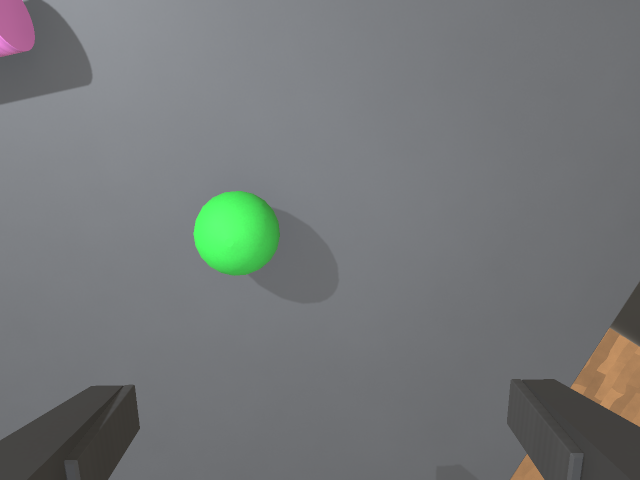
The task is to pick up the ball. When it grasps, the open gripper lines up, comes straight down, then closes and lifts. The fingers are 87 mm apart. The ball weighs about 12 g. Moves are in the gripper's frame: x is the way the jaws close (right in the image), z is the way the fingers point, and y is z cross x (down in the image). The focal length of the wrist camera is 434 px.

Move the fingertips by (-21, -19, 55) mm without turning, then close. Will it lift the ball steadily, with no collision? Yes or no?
No
